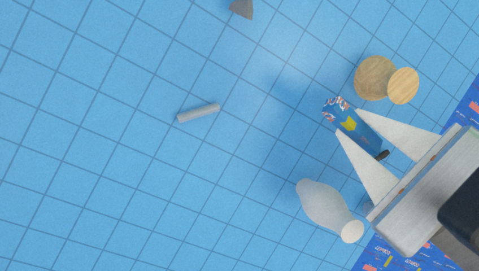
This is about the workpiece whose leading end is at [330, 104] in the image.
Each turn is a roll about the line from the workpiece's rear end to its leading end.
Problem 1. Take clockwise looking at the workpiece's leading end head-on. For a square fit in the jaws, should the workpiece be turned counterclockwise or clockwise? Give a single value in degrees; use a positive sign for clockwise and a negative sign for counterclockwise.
32
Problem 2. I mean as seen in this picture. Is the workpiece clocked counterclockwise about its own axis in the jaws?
Yes
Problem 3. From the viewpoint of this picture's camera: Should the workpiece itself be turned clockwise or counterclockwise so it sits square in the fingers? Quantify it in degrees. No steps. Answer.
32° clockwise
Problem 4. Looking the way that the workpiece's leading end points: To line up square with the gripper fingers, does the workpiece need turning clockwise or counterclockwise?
Counterclockwise
